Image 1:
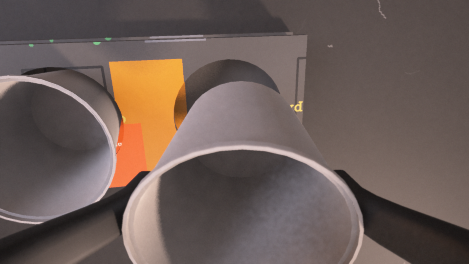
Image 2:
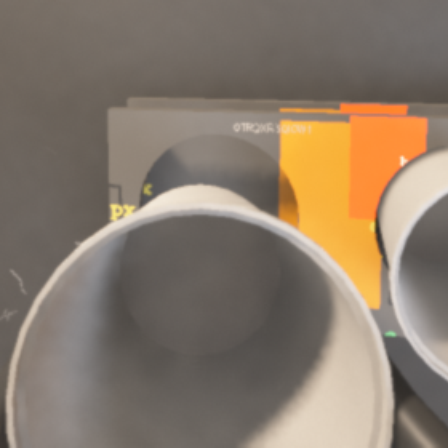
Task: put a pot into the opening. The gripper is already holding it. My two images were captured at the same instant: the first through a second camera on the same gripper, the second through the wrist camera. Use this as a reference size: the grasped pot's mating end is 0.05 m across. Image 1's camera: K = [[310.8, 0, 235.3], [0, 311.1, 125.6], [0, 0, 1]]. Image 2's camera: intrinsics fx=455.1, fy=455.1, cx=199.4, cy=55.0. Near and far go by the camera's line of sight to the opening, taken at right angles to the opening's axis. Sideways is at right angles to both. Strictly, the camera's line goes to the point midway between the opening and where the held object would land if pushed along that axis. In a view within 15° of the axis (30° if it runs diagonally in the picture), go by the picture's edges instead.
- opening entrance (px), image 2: (216, 213)
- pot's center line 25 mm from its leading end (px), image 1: (241, 168)
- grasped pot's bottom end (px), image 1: (241, 133)
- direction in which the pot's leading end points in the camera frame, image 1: [0.01, -0.50, 0.87]
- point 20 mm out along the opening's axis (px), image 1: (234, 127)
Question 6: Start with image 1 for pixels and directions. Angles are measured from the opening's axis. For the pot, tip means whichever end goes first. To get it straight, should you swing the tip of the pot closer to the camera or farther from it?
farther
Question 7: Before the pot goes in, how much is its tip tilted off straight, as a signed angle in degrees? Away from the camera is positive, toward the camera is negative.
-5°
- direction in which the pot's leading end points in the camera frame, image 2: [0.00, 0.09, 1.00]
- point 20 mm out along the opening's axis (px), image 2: (209, 238)
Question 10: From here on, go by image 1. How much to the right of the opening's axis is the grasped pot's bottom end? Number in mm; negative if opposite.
1.5
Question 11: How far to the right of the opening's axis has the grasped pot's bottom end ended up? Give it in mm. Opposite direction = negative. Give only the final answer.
1.5
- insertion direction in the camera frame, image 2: [0.16, -0.07, 0.98]
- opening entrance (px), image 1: (229, 114)
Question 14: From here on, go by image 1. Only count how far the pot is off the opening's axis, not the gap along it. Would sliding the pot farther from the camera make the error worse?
No
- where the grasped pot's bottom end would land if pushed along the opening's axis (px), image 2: (215, 220)
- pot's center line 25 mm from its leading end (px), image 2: (199, 307)
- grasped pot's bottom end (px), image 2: (199, 269)
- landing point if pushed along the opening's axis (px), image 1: (230, 110)
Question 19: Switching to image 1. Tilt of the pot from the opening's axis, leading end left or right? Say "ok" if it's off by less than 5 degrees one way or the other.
right
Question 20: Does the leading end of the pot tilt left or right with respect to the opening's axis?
right
